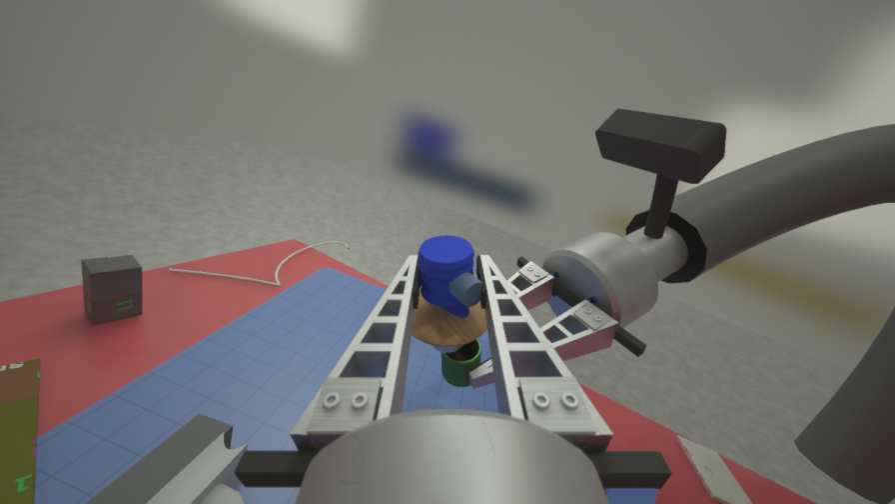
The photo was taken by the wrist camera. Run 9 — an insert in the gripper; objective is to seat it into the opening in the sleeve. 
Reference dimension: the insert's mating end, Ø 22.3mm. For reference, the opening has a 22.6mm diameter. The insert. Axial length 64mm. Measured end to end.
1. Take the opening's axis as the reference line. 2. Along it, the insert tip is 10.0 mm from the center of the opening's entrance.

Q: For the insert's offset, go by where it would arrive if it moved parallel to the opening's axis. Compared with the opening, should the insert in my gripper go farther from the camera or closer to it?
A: It should go farther from the camera.

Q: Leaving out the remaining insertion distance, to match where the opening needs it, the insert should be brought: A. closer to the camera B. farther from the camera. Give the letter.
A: B

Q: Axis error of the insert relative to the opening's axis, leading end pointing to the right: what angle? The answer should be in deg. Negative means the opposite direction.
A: 0

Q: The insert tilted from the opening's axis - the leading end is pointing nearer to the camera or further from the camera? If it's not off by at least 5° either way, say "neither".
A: neither

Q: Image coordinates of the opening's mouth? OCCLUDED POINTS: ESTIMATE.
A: (461, 346)

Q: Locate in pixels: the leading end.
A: (447, 338)

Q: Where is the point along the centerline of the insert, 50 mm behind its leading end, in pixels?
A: (446, 270)

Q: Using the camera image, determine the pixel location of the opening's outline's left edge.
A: (443, 346)

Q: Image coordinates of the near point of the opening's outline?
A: (461, 361)

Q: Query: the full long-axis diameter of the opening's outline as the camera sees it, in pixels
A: 36 px

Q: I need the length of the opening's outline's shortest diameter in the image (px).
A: 29 px

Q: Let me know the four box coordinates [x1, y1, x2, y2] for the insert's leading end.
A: [429, 325, 464, 352]

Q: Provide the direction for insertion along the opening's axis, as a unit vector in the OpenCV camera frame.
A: [0.01, 0.86, 0.52]

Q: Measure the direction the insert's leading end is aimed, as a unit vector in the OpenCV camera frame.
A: [0.01, 0.86, 0.52]

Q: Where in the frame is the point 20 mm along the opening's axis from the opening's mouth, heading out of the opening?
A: (461, 322)
